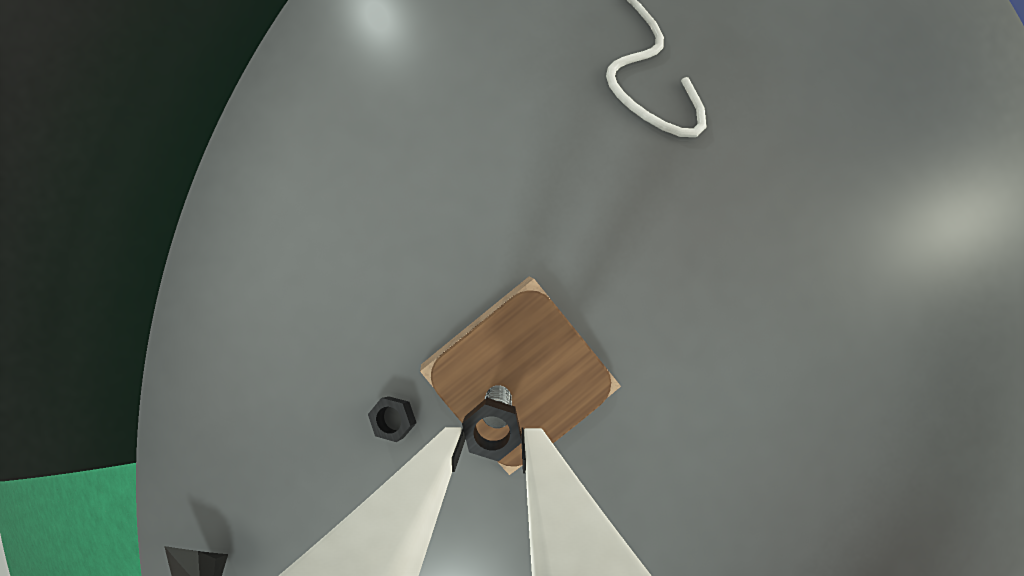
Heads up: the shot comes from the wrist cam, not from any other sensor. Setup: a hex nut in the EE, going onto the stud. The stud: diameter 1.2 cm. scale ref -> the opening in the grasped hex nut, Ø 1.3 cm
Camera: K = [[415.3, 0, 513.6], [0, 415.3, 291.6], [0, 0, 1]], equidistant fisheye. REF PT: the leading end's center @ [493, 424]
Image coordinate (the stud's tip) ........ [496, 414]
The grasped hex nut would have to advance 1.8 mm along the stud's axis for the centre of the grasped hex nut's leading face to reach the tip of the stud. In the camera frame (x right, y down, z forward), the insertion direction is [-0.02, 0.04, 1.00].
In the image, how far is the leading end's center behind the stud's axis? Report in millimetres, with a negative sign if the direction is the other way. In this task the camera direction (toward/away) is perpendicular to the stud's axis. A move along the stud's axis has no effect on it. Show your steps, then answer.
Leading end at [493, 424], stud at [496, 414]
Gap along the axis ≈ 1.8 mm
Pushed straight on, it lands at [493, 423]
Its miss has a component of 9.8 px away from the viewer
Scale that way ≈ 2.51 px/mm
Offset = 9.8 / 2.51 = 3.9 mm
=> 3.9
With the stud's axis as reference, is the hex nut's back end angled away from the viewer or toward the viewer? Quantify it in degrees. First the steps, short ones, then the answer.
Leading end at [493, 424]
10 mm back along its center line: [491, 433]
If it were straight, that would be at [492, 432]
The difference has a component of 1.2 px away from the viewer
At about 2.66 px/mm, that's 1.2 / 2.66 = 0.5 mm
Its back end leans asin(0.5 / 10) = 3° that way, so its leading end points toward the viewer
=> Away, 3 degrees
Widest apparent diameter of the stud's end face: 30 px
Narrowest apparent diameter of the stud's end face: 29 px
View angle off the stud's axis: 14 degrees
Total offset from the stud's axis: 4.0 mm
